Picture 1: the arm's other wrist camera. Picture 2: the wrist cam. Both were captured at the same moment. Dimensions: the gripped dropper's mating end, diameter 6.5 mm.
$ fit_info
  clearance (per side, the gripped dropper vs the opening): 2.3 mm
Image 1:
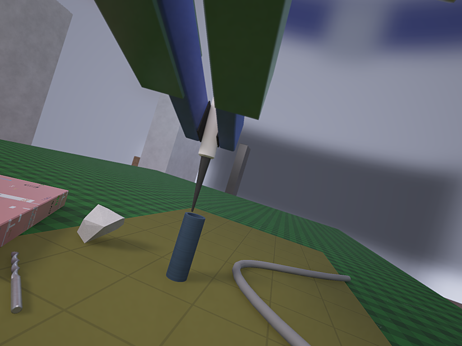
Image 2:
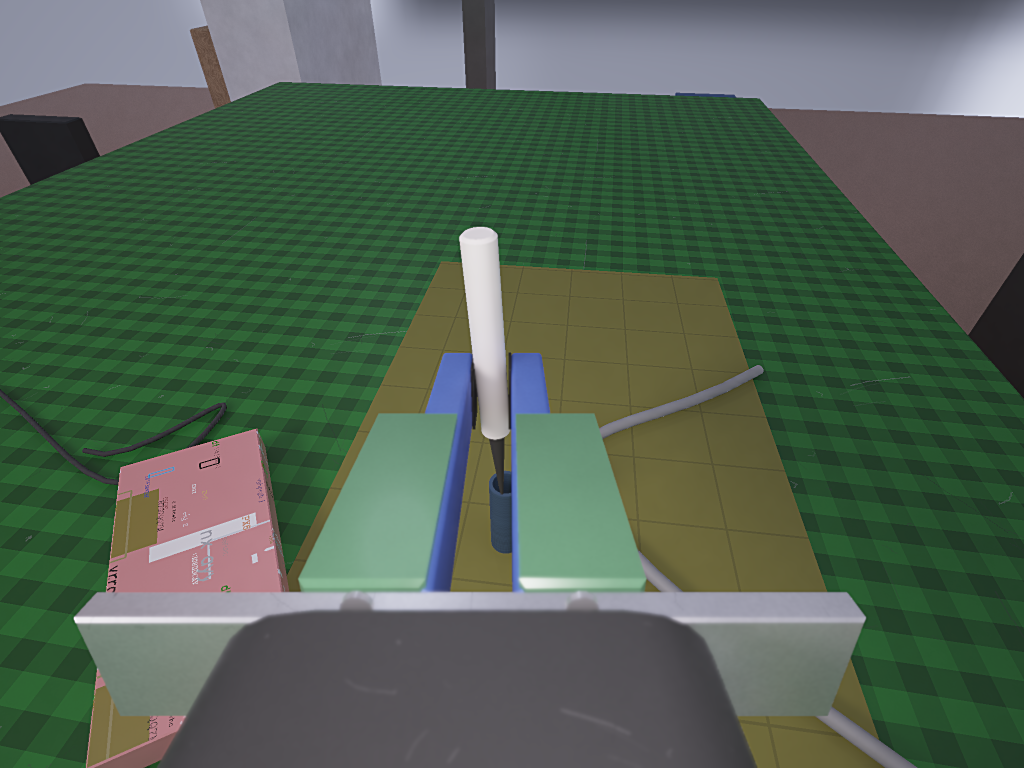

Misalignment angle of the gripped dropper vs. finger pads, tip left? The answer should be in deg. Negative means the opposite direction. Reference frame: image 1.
-3
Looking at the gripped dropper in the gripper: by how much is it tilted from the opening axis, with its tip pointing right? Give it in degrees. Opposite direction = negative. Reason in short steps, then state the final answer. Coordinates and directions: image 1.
Tip at [191, 211]
50 mm back along its center line: [211, 136]
If it were straight, that would be at [215, 137]
The difference has a component of 3.6 px left
At about 1.56 px/mm, that's 3.6 / 1.56 = 2.3 mm
Its rear end leans asin(2.3 / 50) = 3° that way, so its tip points right
Answer: +3
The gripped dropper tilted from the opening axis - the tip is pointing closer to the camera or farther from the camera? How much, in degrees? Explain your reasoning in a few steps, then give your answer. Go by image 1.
If it were straight, the gripped dropper would be seen about 80° from end-on
It's seen about 81° from end-on
Its rear end leans 81 - 80 = 1° farther from the camera, so its tip points closer to the camera
Answer: 1° closer
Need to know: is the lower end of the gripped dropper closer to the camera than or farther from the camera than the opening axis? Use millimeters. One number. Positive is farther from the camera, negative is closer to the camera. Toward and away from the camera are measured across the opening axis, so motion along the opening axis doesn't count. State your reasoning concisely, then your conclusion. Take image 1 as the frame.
Image 1: tip at [191, 211], opening at [195, 215]
Image 2: tip at [501, 493], opening at [505, 483]
Let g be the gap along the axis, d the offset away from image 1's camera, and s the offset to the right in image 1
s ≈ -2.9 mm
In image 1 it looks 1.8 mm out along the axis: 0.98 g + 0.19 d = 1.8
In image 2 it looks -4.1 mm out along the axis: 0.64 g + 0.76 d + 0.13 s = -4.1
Solving: g = 3.3 mm, d = -7.7 mm
Answer: -7.7
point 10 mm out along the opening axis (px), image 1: [199, 201]
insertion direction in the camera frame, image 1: [-0.29, 0.96, -0.01]
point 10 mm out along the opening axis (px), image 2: [505, 467]
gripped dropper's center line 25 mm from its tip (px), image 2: [498, 451]
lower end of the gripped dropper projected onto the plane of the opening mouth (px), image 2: [501, 498]
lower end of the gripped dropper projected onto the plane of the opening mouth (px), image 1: [190, 216]
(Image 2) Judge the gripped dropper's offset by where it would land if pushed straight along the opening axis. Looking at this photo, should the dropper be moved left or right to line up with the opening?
It should be moved right.
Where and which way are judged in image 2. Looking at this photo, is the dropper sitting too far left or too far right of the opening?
It's sitting too far left.
